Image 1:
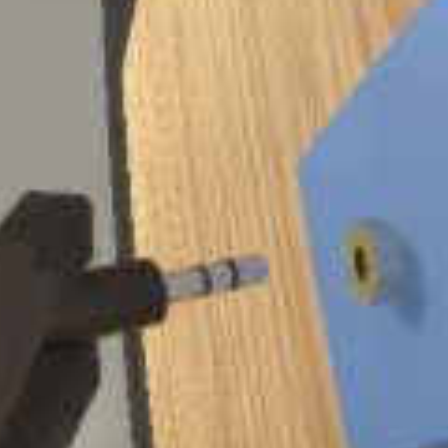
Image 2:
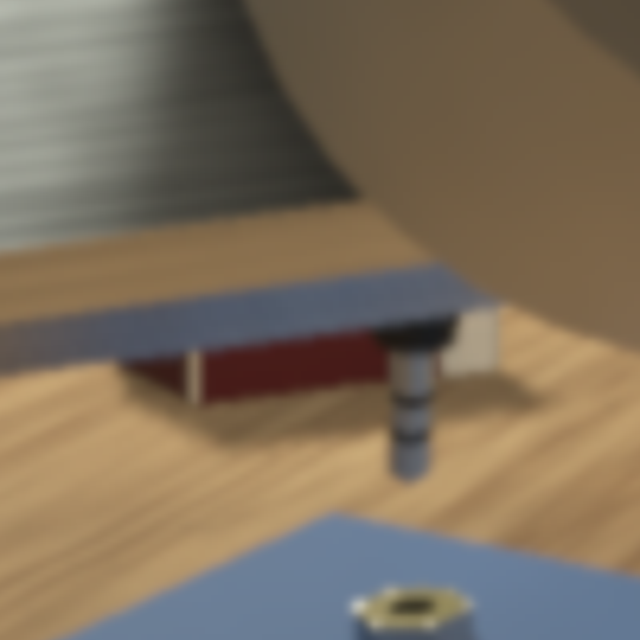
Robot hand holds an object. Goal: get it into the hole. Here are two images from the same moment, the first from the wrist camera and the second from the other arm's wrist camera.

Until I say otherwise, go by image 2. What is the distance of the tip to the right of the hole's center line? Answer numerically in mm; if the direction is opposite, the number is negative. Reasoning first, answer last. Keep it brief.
Tip at (408, 473), hole at (412, 607)
Gap along the axis ≈ 11.4 mm
Pushed straight in, it lands at (420, 604)
Its miss has a component of 8.0 px to the right
Scale that way ≈ 12.18 px/mm
Offset = 8.0 / 12.18 = 0.7 mm
Answer: 0.7
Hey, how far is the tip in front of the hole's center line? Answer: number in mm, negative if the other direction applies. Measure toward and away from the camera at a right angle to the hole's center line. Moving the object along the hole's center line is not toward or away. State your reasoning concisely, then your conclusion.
Image 2: tip at (408, 473), hole at (412, 607)
Image 1: tip at (262, 267), hole at (360, 263)
Let g be the gap along the axis, d the offset away from image 2's camera, and s the offset to the right in image 2
s ≈ 0.7 mm
In image 2 it looks 10.8 mm out along the axis: 0.93 g + 0.36 d = 10.8
In image 1 it looks -0.8 mm across the axis (down is positive): -0.58 d - 0.82 s = -0.8
Solving: g = 11.5 mm, d = 0.4 mm
Answer: -0.4
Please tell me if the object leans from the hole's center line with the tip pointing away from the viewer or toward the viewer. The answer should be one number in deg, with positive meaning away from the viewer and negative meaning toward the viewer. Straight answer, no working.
17
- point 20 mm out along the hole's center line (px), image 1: (187, 283)
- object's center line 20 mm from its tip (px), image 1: (100, 301)
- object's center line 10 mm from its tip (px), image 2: (412, 372)
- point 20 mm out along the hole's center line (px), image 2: (391, 375)
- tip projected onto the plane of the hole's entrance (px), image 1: (360, 256)
